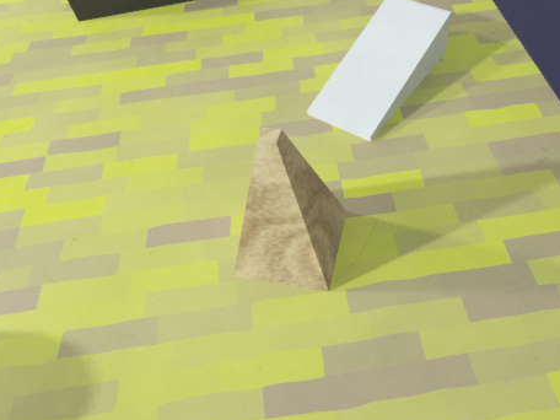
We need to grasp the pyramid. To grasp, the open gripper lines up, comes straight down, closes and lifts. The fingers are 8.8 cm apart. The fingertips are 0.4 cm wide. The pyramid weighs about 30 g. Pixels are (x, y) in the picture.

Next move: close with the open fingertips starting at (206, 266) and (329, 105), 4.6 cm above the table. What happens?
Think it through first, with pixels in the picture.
Way in: clear.
The fingers overlap it by 2.2 cm from their tips.
Width at the pads: 1.9 cm
Once gripped, the pads press on it about 20° from head-on.
Weight: about 30 g
Center of mass: (286, 216), 0.1 cm horizontally from the middle of where it's gripped
The pads can hold that.
Answer: It's held firmly, and lifts cleanly.
